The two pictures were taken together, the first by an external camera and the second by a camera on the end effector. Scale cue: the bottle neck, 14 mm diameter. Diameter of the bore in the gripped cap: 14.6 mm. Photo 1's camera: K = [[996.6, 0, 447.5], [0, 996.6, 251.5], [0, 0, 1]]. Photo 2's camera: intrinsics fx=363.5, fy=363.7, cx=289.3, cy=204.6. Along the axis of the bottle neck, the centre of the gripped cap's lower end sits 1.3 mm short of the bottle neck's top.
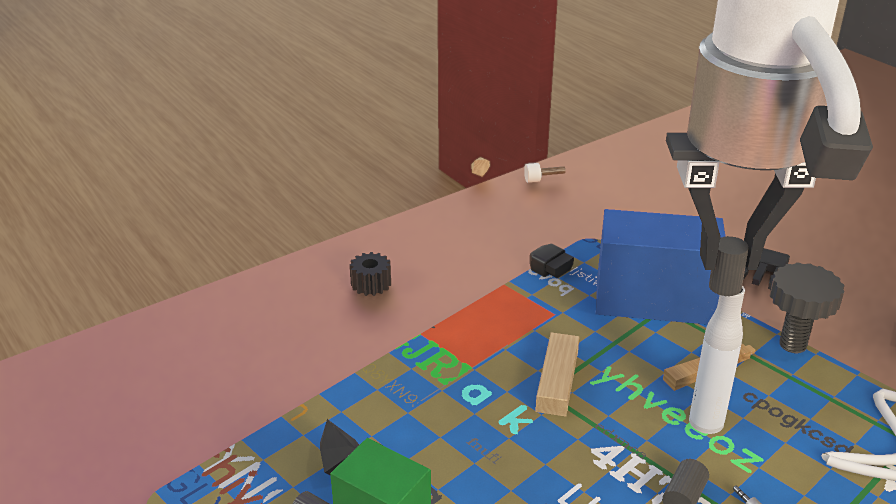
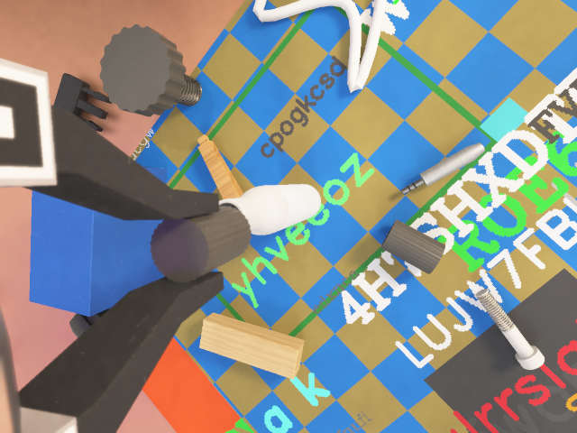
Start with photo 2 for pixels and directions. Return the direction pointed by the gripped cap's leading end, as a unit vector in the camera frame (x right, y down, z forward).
[0.29, -0.10, 0.95]

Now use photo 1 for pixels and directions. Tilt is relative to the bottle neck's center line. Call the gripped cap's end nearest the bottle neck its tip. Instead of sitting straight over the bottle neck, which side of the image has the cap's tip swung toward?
Right

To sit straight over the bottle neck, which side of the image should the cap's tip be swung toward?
Left

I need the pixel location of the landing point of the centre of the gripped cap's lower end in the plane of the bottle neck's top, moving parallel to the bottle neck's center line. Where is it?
(724, 288)

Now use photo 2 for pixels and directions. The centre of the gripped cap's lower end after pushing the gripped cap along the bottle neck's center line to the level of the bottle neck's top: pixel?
(228, 231)

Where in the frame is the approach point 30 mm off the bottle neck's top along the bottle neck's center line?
(179, 228)

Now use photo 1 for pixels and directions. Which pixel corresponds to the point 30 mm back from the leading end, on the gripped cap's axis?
(731, 245)

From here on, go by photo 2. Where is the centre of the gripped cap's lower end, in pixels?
(226, 232)

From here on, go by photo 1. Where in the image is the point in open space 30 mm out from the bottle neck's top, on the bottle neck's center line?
(741, 247)

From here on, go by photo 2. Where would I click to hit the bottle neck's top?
(227, 218)

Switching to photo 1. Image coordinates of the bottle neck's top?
(733, 288)

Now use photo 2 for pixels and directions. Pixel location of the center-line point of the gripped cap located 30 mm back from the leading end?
(179, 249)

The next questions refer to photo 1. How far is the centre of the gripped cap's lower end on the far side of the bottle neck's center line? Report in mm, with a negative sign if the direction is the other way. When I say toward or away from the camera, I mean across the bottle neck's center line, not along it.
-1.9

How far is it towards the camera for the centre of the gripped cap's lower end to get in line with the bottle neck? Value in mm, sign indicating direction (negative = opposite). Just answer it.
-1.9

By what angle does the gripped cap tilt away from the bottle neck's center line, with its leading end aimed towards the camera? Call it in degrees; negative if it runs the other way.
-1

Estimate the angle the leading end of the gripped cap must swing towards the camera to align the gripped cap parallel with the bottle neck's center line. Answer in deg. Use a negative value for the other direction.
1

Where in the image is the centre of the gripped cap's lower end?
(725, 286)
